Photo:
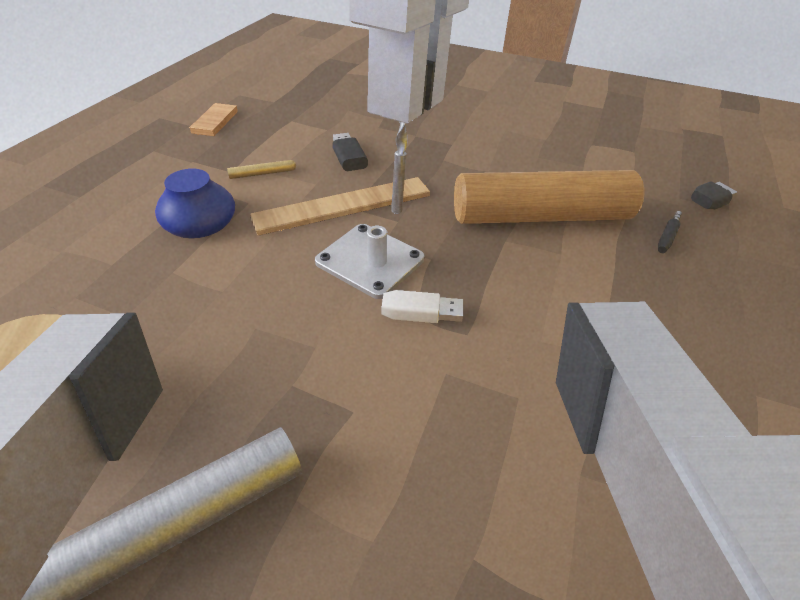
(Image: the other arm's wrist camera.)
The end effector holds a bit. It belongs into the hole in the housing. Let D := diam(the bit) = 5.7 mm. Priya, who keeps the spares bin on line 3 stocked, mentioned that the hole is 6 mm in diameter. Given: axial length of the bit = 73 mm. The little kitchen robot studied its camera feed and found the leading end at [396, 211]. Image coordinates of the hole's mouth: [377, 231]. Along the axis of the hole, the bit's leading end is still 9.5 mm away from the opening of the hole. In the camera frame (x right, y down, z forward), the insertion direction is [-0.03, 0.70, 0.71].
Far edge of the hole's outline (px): [377, 227]
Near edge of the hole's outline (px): [376, 234]
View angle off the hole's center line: 52°
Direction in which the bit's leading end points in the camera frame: [-0.06, 0.75, 0.66]
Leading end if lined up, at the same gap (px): [376, 216]
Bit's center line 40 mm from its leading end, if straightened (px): [398, 140]
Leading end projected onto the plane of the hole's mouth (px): [396, 226]
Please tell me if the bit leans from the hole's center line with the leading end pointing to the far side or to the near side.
Near side
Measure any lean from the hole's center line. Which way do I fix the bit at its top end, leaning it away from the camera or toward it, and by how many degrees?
Toward the camera, 4°
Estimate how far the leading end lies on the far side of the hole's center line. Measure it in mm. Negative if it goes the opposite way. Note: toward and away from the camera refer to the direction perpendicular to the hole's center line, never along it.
4.8
